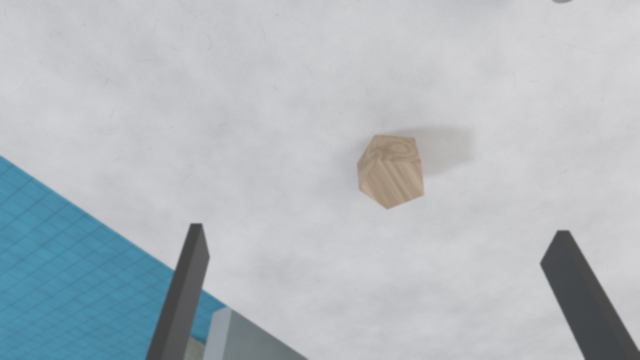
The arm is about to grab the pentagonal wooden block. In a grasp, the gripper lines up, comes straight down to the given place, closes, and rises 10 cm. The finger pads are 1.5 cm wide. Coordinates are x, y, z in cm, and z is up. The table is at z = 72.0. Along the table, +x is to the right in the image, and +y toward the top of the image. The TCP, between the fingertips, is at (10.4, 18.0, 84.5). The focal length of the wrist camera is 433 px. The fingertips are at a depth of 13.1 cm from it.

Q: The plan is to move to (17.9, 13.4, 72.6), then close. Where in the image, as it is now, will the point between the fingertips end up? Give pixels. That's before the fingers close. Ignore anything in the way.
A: (481, 141)

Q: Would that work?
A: No
